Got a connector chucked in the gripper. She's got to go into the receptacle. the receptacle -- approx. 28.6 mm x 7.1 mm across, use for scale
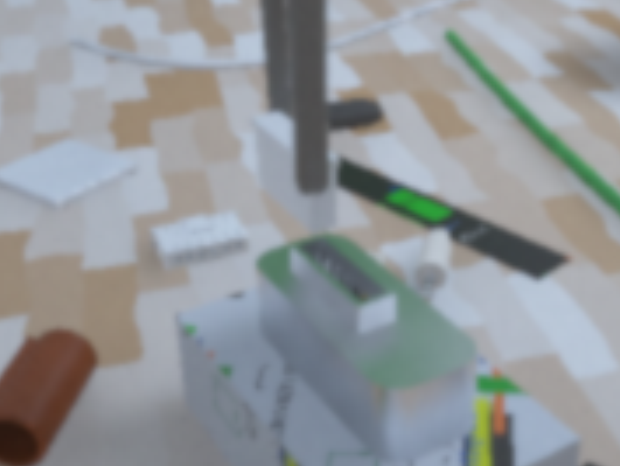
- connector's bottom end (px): (296, 205)
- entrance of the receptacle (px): (341, 268)
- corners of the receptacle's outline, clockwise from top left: (297, 245), (323, 237), (388, 292), (360, 302)
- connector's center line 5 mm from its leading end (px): (295, 186)
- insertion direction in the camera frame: [0.00, 0.89, 0.46]
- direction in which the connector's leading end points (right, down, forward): [0.00, 0.89, 0.46]
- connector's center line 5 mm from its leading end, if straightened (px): (295, 186)
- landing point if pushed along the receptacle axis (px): (298, 242)
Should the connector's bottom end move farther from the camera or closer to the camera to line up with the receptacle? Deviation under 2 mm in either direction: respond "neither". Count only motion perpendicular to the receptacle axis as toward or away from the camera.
closer
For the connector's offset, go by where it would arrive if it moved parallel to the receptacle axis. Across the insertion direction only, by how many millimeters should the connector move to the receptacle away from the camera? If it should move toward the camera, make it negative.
-12.2 mm
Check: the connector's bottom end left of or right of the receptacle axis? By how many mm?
9.6 mm left
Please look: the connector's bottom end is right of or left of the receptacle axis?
left
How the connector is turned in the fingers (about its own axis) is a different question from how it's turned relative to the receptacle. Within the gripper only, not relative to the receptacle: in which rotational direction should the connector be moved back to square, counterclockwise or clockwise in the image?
Clockwise
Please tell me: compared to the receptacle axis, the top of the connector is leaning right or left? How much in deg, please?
0.0 deg
